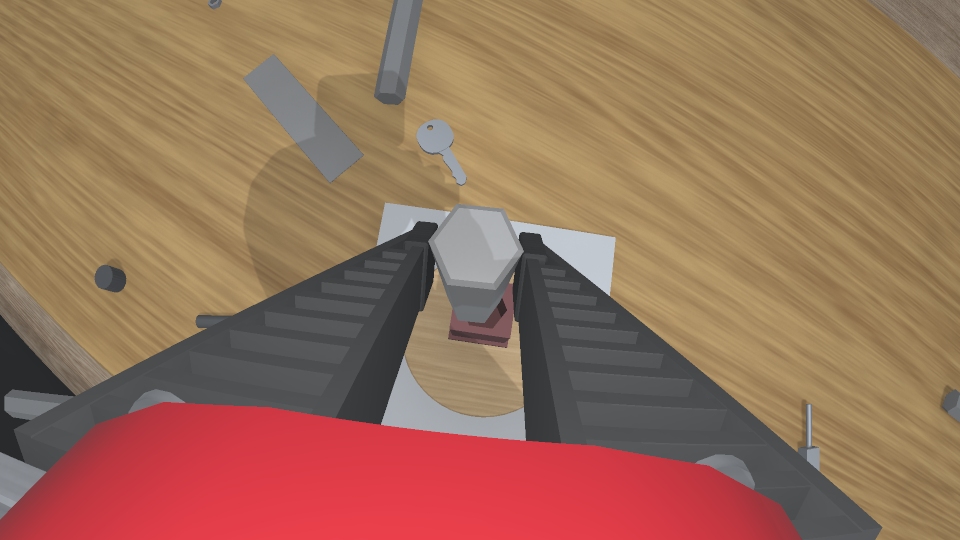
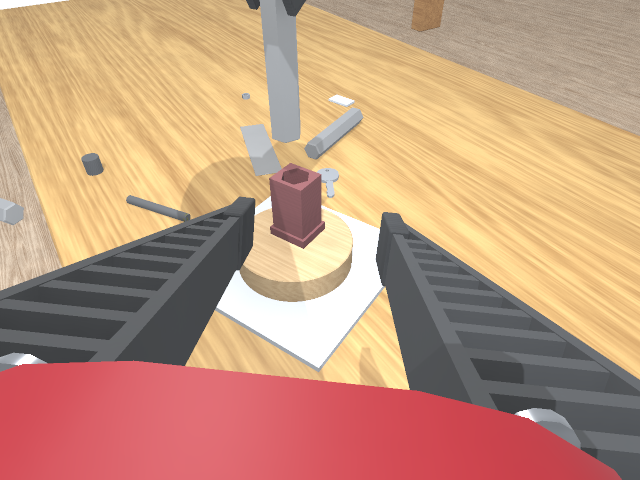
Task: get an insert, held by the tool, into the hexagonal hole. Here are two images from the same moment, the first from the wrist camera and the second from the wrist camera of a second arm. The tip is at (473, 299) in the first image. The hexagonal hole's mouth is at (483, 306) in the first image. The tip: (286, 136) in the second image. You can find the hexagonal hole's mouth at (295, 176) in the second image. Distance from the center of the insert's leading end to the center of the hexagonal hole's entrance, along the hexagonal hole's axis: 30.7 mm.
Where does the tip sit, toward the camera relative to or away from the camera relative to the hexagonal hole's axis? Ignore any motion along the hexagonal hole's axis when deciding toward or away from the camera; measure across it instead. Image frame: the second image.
away

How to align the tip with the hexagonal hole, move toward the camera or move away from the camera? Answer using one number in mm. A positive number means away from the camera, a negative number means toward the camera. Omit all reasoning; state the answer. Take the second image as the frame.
-1.9

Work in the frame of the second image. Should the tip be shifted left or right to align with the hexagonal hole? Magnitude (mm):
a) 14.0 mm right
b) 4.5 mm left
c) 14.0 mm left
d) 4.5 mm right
d

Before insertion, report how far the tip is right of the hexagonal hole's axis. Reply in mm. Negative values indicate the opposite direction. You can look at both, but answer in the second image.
-4.5

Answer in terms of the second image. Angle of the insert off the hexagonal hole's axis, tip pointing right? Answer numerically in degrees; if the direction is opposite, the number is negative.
0

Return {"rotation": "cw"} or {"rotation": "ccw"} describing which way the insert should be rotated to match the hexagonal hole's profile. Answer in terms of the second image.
{"rotation": "cw"}
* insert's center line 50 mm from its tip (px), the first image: (474, 280)
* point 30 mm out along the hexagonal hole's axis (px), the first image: (485, 298)
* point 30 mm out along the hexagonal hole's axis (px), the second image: (293, 138)
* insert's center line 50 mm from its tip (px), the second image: (281, 61)
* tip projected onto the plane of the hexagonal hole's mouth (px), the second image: (289, 175)
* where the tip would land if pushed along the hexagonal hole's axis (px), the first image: (473, 308)

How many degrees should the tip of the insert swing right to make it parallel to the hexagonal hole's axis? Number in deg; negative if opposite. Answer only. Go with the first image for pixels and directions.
0

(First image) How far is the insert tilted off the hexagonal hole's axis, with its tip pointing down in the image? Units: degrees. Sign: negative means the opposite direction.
-1

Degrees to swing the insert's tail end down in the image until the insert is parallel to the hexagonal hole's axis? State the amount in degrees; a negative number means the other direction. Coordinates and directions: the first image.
-1
